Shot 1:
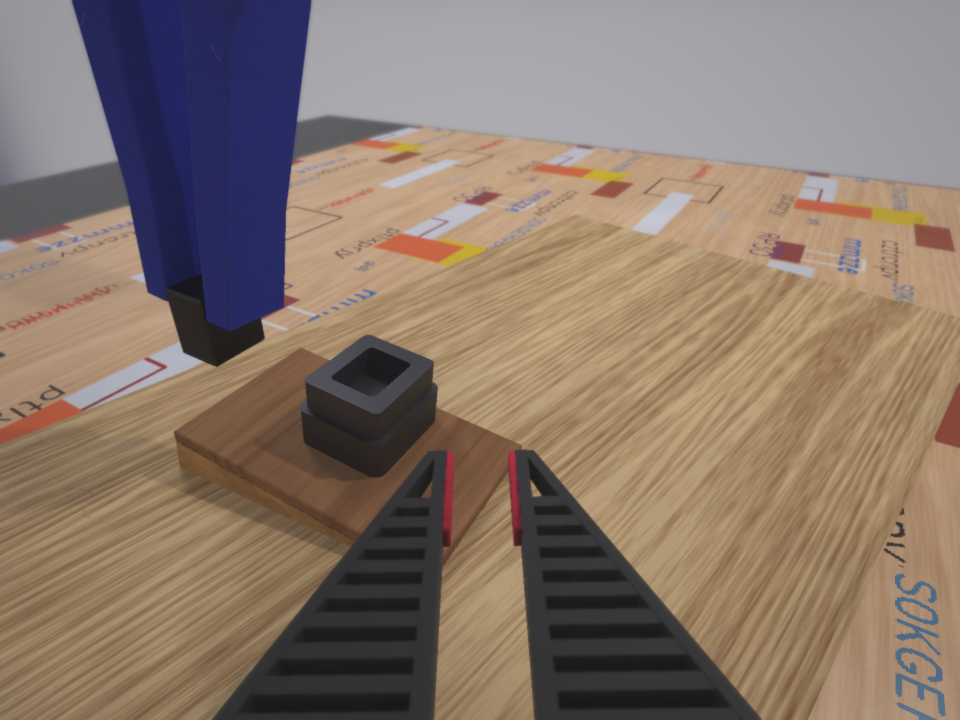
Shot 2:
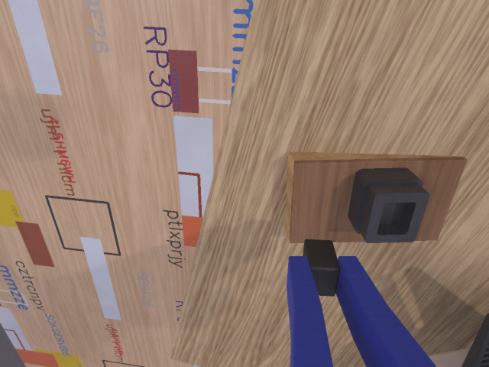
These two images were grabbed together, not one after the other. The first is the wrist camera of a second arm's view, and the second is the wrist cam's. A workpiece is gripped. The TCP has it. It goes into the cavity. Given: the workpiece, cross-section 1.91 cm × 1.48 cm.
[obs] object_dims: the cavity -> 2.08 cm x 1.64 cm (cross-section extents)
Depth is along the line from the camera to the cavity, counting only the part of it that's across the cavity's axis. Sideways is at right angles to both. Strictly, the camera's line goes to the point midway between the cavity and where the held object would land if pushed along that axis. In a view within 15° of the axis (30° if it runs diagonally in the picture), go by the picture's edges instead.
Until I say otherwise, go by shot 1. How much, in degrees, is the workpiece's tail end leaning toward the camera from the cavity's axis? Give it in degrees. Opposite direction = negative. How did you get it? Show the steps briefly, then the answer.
If it were straight, the workpiece would be seen about 56° from end-on
It's seen about 60° from end-on
Its tail end leans 60 - 56 = 4° away from the camera, so its leading end points toward the camera
Answer: -4
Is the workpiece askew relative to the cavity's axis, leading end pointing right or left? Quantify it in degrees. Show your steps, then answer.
Leading end at (225,347)
10 mm back along its center line: (218,318)
If it were straight, that would be at (220,319)
The difference has a component of 2.0 px left
At about 3.67 px/mm, that's 2.0 / 3.67 = 0.5 mm
Its tail end leans asin(0.5 / 10) = 3° that way, so its leading end points right
Answer: right, 3°
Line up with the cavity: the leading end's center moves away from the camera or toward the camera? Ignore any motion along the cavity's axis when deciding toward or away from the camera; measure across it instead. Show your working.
Shot 1: leading end at (225,347), cavity at (371,370)
Shot 2: leading end at (316,252), cavity at (396,219)
Let g be the gap along the axis, d the offset away from shot 1's camera, and s the offset to the right in shot 1
s ≈ -42.4 mm
In shot 1 it looks 7.4 mm out along the axis: 0.79 g + 0.6 d + 0.09 s = 7.4
In shot 2 it looks -6.1 mm out along the axis: 0.69 g - 0.72 d - 0.06 s = -6.1
Solving: g = 2.9 mm, d = 14.8 mm
Answer: toward
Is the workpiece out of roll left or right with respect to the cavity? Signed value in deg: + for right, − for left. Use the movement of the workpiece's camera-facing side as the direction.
-1
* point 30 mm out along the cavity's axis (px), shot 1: (372,286)
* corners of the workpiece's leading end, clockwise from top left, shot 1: (186,353), (233,328), (262,340), (217,367)
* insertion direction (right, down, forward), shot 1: [-0.11, 0.81, 0.58]
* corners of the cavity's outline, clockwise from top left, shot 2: (384,202), (416,202), (406,234), (376,235)
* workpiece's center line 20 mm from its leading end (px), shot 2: (321,280)
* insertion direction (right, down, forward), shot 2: [0.00, -0.49, 0.87]
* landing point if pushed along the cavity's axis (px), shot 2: (315,248)
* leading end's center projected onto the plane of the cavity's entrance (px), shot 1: (226,354)
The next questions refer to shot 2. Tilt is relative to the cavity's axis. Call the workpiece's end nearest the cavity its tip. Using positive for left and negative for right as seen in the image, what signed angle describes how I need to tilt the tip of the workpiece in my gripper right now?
4°
